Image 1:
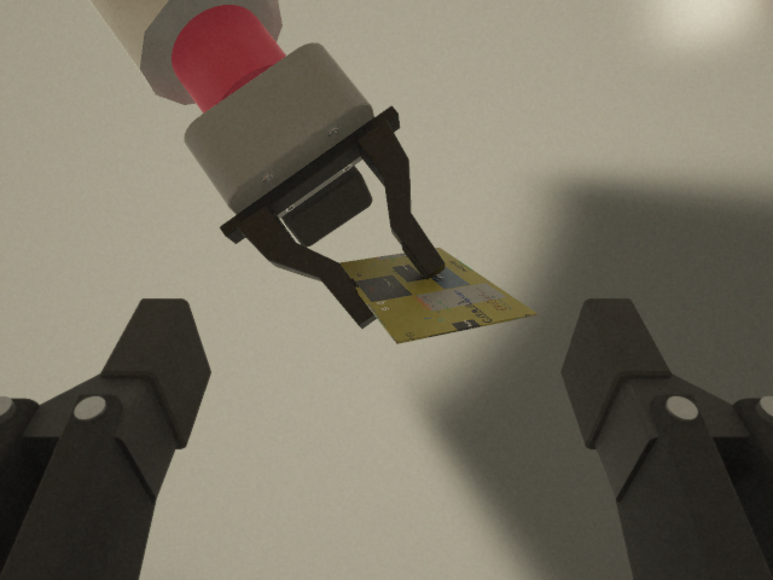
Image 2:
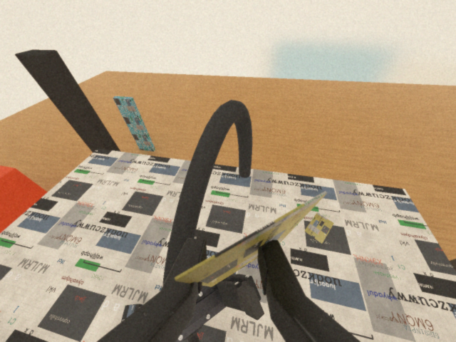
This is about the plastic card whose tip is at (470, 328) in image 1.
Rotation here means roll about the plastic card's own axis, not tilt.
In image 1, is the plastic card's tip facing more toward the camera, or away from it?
Toward
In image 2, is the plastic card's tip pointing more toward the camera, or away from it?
Away
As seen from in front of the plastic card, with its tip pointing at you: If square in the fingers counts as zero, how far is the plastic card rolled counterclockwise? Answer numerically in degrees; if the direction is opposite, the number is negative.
-29
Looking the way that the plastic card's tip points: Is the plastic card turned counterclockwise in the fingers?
Yes
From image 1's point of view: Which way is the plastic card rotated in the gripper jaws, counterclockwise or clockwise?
Clockwise
